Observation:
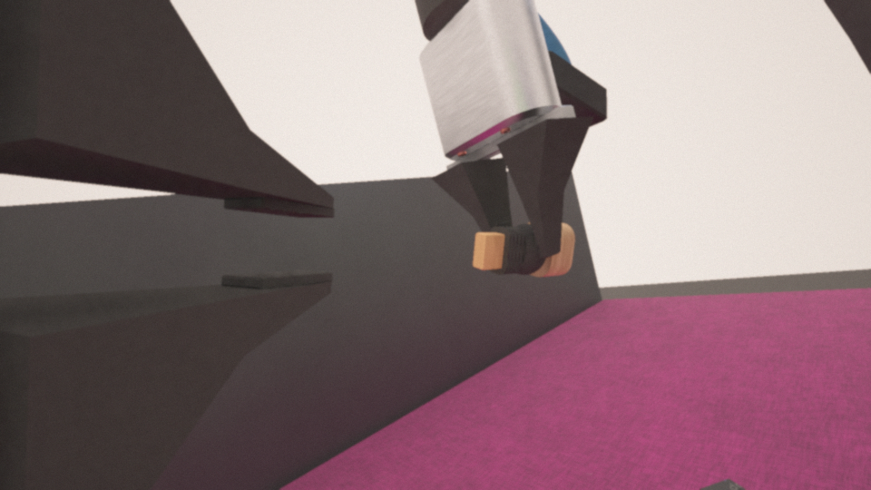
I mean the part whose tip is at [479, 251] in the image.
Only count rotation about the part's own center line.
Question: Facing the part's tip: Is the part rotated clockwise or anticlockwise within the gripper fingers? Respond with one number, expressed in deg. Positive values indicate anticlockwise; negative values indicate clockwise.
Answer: -17

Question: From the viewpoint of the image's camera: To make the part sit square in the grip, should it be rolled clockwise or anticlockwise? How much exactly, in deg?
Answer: 17 deg anticlockwise
